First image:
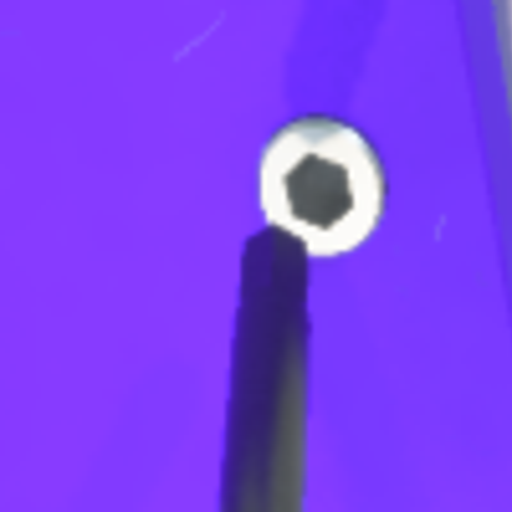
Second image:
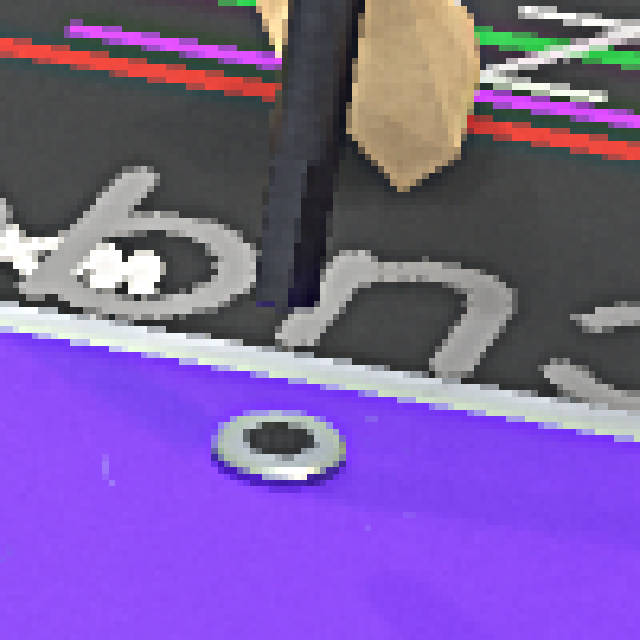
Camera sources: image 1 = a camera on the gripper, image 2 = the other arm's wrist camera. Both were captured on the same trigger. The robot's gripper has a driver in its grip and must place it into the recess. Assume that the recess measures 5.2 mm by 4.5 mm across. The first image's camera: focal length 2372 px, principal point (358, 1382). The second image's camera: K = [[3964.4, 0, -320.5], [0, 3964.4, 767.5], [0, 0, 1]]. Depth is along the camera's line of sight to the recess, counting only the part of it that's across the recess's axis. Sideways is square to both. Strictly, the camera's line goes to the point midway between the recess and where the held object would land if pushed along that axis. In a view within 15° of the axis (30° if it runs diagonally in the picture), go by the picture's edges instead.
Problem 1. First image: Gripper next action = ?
Swing the driver's tail end 9.1° left and 6.5° to the far side, pivoting on its tip. Roll it 12.7° counterclockwise, as seen from its tail end. Move the driver 0.5 mm right. Then slide it straight in.
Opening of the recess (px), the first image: (318, 192)
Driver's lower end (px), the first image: (276, 258)
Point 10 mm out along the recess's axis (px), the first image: (286, 255)
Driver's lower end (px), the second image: (285, 302)
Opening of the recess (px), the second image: (279, 439)
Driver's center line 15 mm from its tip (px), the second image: (316, 75)
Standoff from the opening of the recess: 10.4 mm
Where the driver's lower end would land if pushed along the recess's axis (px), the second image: (275, 443)
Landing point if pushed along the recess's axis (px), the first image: (309, 192)

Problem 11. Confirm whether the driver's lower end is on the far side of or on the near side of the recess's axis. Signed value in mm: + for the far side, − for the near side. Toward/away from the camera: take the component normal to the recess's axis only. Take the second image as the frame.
-0.6
